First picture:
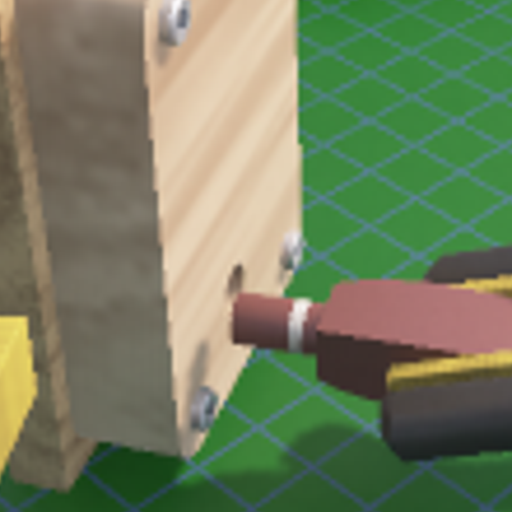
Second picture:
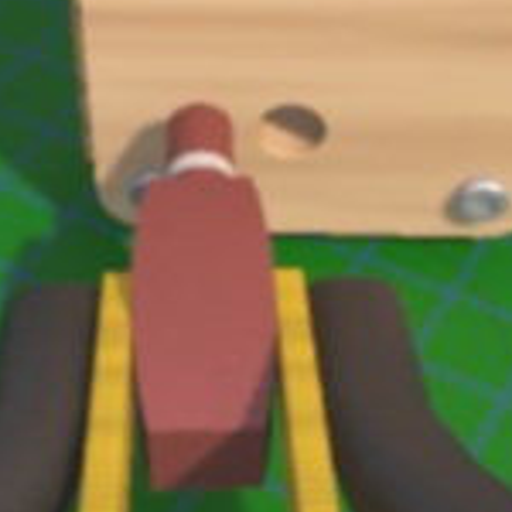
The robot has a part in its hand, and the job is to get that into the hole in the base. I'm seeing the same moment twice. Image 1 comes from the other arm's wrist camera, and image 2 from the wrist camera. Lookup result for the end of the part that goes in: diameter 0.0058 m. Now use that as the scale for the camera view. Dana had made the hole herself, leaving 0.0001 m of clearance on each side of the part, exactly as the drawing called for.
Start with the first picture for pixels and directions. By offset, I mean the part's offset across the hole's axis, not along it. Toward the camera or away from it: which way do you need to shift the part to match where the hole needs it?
Away
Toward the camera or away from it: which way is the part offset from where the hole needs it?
Toward
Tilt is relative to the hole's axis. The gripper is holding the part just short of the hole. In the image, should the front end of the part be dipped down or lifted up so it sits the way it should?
up
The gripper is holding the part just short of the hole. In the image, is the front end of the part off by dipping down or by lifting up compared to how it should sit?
down
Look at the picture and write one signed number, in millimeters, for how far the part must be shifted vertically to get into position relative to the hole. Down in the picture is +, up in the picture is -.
-2.8 mm
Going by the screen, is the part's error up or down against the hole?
The error is down on the screen.
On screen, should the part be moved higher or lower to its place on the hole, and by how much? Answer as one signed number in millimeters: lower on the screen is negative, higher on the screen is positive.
+2.8 mm
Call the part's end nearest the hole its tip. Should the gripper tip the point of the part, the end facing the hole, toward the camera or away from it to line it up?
Away from it
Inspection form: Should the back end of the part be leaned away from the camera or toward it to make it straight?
The back end should be leaned 3° toward the camera.
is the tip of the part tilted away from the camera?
no
